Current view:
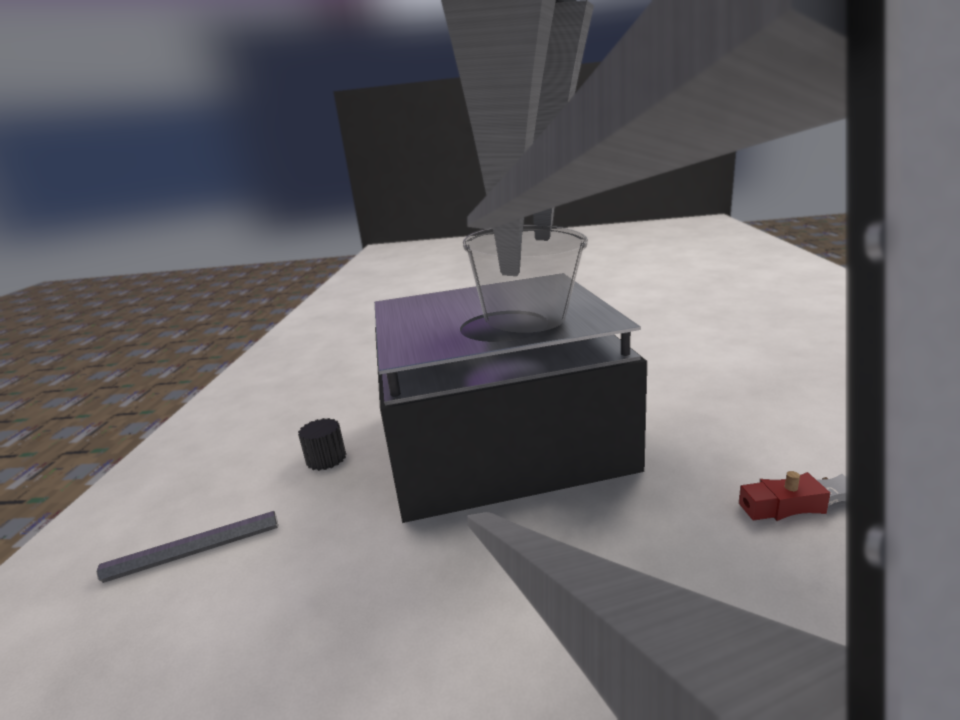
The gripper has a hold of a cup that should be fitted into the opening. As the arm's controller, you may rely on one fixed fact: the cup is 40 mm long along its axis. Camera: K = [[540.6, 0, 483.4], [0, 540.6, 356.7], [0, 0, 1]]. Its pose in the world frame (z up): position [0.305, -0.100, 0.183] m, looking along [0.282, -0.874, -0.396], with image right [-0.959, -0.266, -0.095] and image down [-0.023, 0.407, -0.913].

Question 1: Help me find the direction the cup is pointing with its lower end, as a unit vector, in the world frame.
[0.07, -0.04, -1.00]
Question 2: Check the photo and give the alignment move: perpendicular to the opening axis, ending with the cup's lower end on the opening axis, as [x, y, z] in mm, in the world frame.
[10.9, 3.2, 0.0]
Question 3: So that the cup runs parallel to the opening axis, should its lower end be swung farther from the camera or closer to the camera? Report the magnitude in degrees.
Closer, 3°
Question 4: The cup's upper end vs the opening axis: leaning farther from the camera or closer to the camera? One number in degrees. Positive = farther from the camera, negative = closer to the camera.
-3
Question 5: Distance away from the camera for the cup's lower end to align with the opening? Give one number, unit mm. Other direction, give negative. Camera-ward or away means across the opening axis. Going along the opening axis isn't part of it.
-0.4
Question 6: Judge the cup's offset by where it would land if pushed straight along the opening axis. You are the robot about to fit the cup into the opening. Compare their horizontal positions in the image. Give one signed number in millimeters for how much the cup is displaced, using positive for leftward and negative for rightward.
-11.4 mm
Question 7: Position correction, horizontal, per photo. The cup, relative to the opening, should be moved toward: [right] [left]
Left
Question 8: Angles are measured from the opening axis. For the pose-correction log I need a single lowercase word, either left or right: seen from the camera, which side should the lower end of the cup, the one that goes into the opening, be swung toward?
right
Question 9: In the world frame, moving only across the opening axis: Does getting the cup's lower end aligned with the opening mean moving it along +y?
Yes
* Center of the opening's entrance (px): (503, 325)
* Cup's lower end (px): (524, 315)
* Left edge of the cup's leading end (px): (484, 317)
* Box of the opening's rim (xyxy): [459, 310, 547, 341]
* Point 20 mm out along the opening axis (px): (500, 288)
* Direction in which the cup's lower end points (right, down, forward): [0.04, 0.89, 0.45]
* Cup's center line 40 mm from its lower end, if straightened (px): (519, 239)
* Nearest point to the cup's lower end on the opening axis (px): (503, 318)
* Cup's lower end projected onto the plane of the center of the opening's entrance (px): (525, 323)
